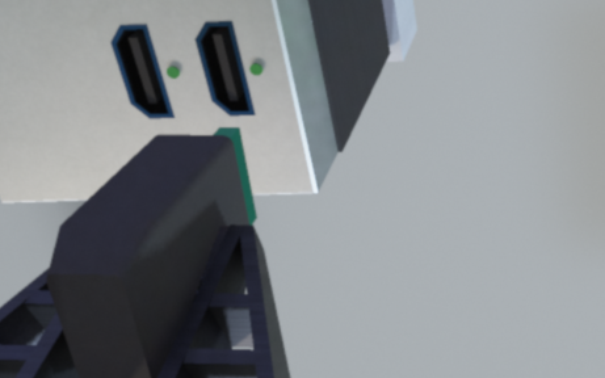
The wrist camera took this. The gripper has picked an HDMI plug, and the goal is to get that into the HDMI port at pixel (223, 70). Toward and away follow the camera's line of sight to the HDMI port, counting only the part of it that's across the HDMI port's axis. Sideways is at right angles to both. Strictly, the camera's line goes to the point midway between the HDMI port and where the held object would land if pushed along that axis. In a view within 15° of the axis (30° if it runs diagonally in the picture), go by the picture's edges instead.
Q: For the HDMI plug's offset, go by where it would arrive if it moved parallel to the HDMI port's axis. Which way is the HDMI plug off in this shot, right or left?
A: It's off to the right.
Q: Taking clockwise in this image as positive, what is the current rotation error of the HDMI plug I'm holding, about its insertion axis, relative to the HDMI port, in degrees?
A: +2°
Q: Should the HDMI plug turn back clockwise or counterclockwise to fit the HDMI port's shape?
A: counterclockwise
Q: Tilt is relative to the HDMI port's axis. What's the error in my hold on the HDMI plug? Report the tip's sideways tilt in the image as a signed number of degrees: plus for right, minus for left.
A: 3°
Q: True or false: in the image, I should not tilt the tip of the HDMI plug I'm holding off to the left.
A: False
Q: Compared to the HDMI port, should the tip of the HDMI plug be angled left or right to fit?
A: Left.
